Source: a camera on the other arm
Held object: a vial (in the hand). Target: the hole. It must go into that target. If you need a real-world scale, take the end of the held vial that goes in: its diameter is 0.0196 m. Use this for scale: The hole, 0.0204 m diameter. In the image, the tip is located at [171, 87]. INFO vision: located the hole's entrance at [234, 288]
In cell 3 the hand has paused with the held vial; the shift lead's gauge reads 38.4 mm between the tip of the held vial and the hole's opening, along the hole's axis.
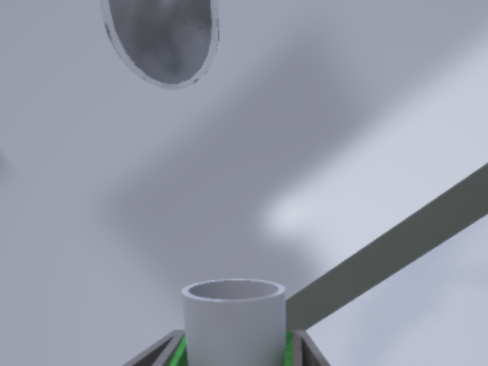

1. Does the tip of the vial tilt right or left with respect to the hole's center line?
right

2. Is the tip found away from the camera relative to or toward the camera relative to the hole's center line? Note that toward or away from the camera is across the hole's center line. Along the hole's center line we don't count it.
toward

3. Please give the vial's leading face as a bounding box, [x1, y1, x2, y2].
[159, 84, 181, 89]

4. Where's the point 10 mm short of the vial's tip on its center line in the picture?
[163, 19]

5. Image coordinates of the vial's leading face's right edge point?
[182, 87]

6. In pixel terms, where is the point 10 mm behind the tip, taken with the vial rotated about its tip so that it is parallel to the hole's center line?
[165, 20]

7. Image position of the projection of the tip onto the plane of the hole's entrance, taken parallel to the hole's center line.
[188, 293]
